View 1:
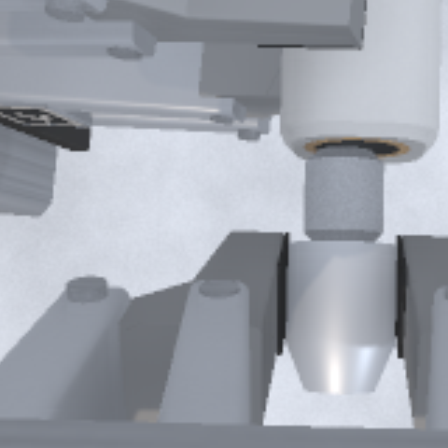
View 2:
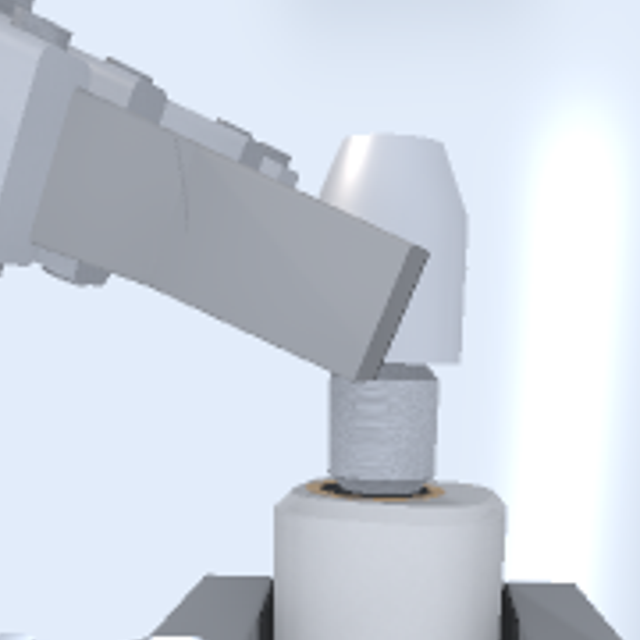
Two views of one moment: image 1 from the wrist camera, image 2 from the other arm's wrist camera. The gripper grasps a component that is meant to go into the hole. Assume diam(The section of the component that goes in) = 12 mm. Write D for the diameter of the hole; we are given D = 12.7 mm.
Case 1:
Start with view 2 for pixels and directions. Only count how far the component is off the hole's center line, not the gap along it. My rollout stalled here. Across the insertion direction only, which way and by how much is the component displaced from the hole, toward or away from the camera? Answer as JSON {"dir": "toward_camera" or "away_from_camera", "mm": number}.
{"dir": "toward_camera", "mm": 2}
